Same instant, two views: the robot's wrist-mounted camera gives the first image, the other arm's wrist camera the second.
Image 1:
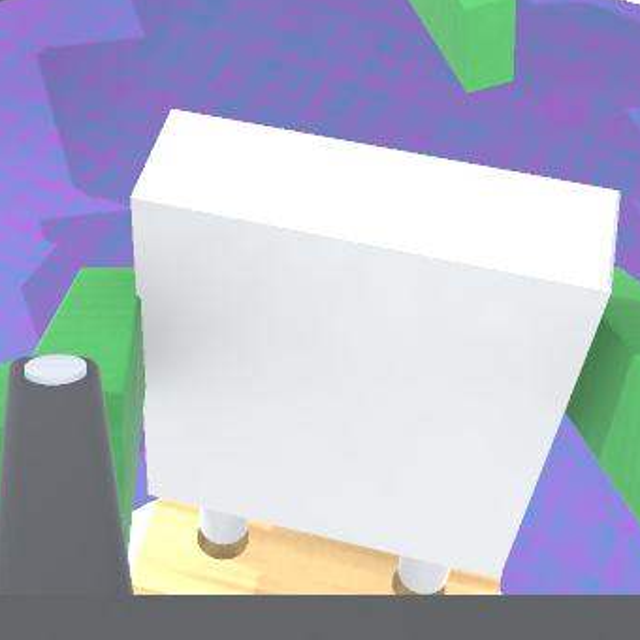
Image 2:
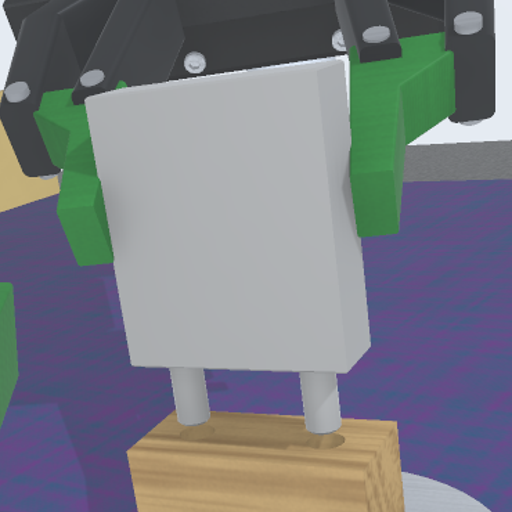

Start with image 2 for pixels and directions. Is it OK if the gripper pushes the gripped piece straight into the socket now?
Yes. It's lined up and straight, so push it straight in.
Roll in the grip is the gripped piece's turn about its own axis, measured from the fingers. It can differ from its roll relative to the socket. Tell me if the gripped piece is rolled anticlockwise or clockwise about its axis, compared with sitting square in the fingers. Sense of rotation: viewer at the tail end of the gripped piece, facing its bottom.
clockwise
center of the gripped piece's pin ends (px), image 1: (321, 549)
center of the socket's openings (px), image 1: (319, 560)
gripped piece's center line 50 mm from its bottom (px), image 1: (364, 269)
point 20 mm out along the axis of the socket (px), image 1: (333, 470)
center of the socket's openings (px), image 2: (259, 436)
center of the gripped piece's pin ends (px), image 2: (257, 424)
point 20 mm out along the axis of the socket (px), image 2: (244, 330)
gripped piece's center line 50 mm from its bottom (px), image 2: (218, 140)
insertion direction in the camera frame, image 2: [0.16, 0.93, 0.32]
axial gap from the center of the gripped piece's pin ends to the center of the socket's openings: 2.4 mm
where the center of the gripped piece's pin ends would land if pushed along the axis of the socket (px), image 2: (258, 437)
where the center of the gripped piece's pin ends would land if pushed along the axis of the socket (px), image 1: (319, 559)
